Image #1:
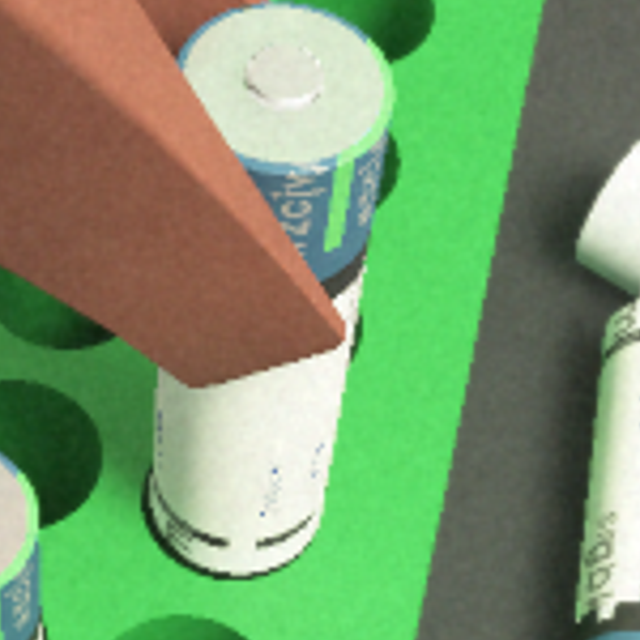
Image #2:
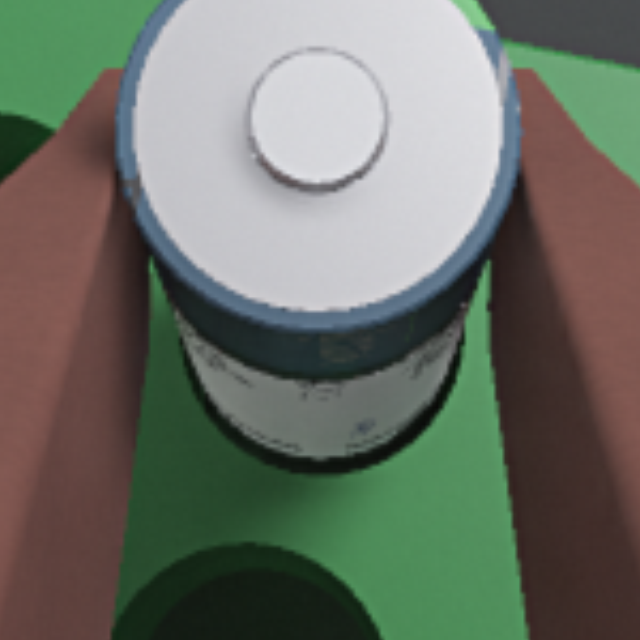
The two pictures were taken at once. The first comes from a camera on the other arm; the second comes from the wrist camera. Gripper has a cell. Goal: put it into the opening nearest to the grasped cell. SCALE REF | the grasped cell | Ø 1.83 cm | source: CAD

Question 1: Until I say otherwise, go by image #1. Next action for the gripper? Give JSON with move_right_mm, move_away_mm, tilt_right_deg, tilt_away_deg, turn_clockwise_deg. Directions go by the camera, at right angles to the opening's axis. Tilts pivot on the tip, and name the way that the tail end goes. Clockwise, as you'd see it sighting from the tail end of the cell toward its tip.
{"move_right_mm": -0.5, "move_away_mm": -0.1, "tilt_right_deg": 0, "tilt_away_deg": 0, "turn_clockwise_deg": 0}

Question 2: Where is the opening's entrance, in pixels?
[231, 502]

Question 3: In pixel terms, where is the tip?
[236, 501]

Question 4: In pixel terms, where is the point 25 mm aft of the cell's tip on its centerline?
[251, 366]

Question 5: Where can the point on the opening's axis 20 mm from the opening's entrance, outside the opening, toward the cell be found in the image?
[243, 397]

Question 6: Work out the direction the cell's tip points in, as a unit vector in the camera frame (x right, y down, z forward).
[-0.07, 0.44, 0.89]

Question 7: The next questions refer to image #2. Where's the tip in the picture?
[321, 318]

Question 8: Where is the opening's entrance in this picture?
[322, 326]

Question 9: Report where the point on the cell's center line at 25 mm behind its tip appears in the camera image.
[320, 261]

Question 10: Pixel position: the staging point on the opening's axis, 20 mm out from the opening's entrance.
[322, 283]

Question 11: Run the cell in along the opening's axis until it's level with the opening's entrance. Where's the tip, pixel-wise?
[321, 318]

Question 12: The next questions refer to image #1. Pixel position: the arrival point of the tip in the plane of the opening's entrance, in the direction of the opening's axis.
[236, 501]
